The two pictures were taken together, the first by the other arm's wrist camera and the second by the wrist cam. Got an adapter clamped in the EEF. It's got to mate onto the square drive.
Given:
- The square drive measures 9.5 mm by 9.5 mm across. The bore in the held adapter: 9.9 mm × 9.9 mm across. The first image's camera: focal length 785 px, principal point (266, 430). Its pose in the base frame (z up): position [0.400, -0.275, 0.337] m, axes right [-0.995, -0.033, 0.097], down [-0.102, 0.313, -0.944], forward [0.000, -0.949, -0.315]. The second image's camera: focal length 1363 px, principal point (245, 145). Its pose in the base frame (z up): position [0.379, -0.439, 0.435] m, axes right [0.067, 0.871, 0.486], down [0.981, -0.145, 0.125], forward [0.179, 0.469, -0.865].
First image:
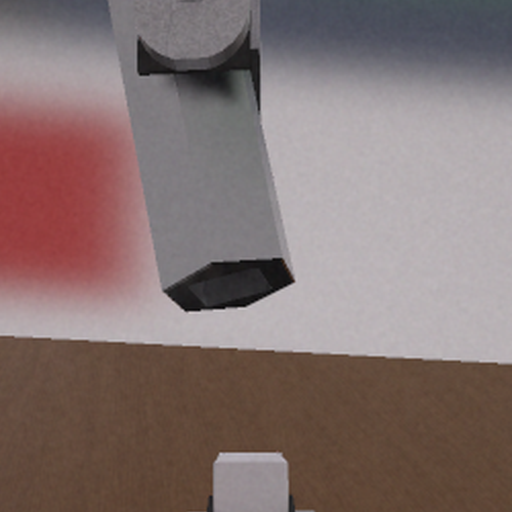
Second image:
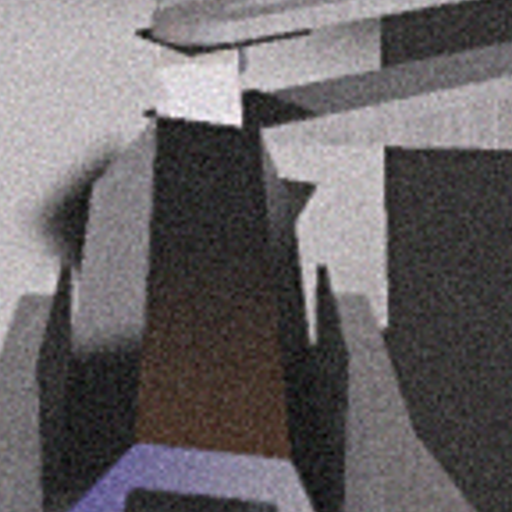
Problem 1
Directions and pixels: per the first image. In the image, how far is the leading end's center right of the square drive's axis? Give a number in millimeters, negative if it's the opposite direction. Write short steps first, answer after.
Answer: Leading end at (231, 287), square drive at (250, 456)
Gap along the axis ≈ 23.5 mm
Pushed straight on, it lands at (232, 456)
Its miss has a component of 18.0 px left
Scale that way ≈ 7.57 px/mm
Offset = 18.0 / 7.57 = 2.4 mm
=> -2.4
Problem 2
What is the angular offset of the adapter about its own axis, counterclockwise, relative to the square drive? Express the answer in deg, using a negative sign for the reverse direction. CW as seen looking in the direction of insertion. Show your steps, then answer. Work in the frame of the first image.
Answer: Across its leading end, its midline runs from (173, 303) to (289, 272)
Matched to the square drive, that would run from (170, 299) to (290, 276)
So it's rolled about 13° clockwise
=> -13
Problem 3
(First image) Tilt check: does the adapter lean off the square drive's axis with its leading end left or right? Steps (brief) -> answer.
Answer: Leading end at (231, 287)
30 mm back along its center line: (191, 92)
If it were straight, that would be at (229, 89)
The difference has a component of 37.8 px left
At about 6.95 px/mm, that's 37.8 / 6.95 = 5.4 mm
Its rear end leans asin(5.4 / 30) = 10° that way, so its leading end points right
=> Right
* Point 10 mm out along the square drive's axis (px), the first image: (249, 382)
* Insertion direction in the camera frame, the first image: [0.02, 0.98, -0.17]
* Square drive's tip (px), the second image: (198, 108)
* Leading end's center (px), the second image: (194, 198)
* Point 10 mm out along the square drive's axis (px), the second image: (197, 134)
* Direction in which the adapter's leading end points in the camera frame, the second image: [-0.03, -0.46, 0.89]
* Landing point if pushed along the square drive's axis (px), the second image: (197, 129)
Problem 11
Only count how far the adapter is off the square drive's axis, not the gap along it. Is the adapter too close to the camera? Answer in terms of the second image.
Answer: No.
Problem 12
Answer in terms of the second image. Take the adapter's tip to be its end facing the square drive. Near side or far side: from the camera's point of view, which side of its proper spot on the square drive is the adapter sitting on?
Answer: Far side
